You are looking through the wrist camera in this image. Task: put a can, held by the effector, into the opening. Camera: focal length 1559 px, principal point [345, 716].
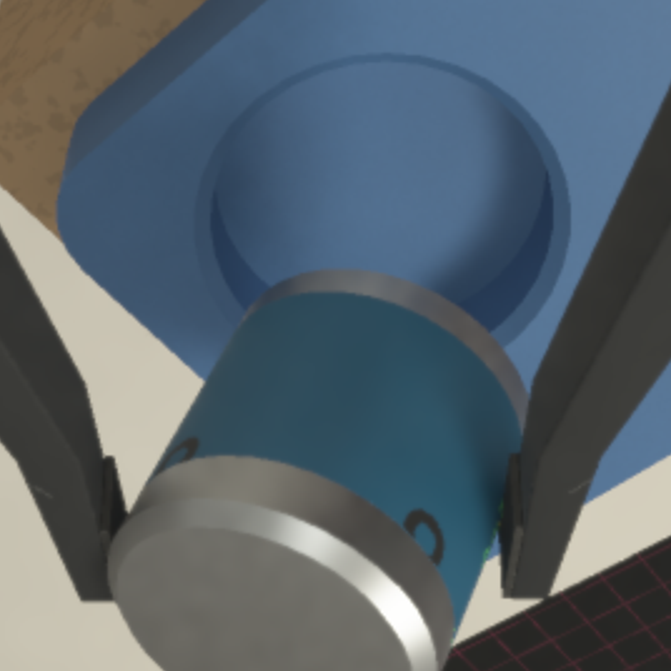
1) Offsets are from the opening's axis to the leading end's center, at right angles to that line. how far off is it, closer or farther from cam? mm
farther, 5.8 mm
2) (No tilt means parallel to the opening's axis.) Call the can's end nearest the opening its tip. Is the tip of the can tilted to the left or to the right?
The tip is tilted to the right.
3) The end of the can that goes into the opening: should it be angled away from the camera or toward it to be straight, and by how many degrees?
Away from the camera, 5.2°
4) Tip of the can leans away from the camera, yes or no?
No
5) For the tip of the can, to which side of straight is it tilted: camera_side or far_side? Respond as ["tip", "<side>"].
["tip", "camera_side"]
